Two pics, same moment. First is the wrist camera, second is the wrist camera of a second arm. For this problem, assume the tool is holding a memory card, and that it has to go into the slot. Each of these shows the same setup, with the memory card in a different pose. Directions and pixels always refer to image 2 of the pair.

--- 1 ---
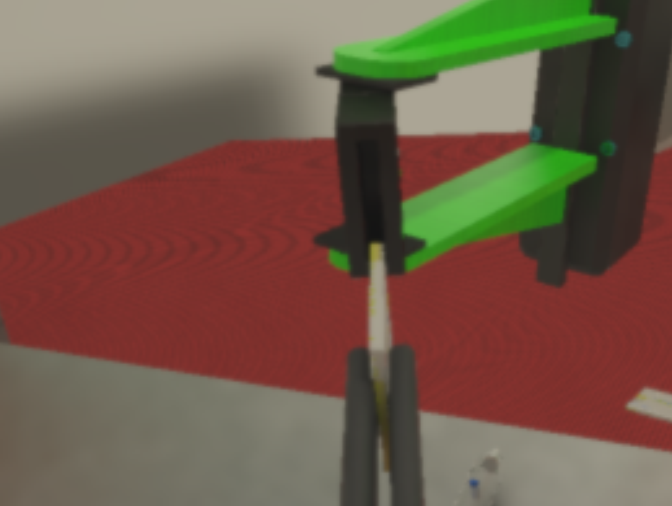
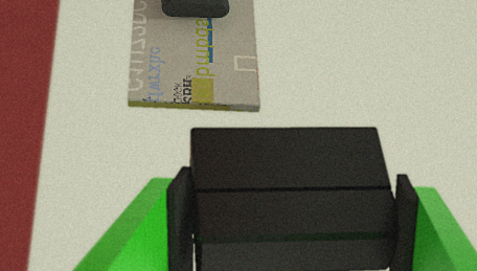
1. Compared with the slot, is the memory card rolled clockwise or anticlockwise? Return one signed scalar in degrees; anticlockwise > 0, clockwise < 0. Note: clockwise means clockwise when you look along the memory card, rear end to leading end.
0.9
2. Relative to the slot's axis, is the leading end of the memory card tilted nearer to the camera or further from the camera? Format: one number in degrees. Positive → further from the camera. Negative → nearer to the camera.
0.0
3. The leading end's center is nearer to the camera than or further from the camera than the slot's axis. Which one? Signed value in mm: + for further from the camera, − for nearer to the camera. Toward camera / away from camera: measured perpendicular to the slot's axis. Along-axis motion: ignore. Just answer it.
-2.9
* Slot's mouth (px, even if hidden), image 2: (282, 147)
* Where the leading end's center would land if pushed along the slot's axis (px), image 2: (197, 144)

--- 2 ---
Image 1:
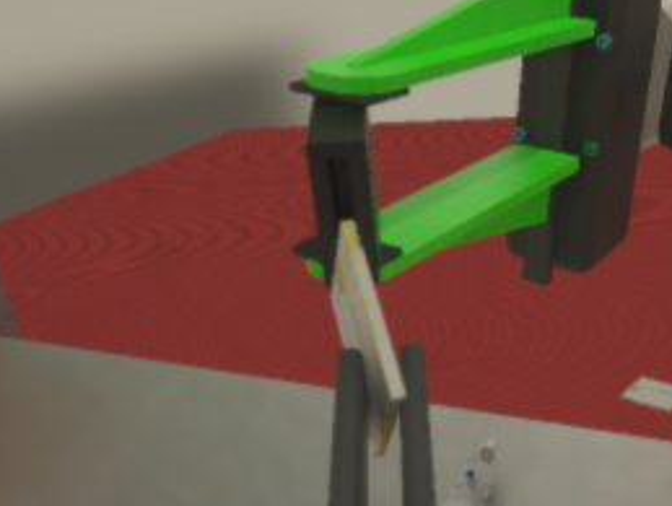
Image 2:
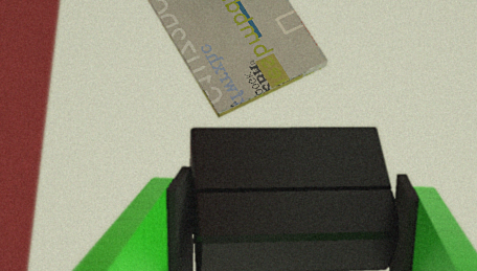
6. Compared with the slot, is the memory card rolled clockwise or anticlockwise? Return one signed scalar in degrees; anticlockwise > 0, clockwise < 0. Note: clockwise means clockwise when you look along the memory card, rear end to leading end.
-8.5
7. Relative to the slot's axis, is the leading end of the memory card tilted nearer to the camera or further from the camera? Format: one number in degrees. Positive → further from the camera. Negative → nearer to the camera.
18.9
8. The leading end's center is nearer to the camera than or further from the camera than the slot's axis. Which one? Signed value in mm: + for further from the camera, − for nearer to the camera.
0.0
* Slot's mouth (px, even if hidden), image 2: (282, 147)
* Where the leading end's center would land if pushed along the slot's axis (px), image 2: (282, 147)
